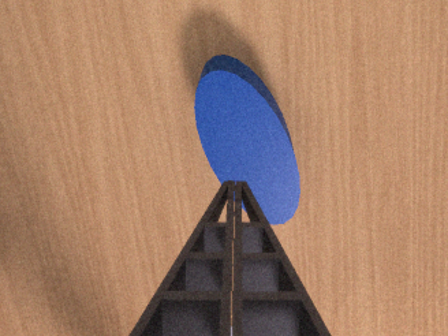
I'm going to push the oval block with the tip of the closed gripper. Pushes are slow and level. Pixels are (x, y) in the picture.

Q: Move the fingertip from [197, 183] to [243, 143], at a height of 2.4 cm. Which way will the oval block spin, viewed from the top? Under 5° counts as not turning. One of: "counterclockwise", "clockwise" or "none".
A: none
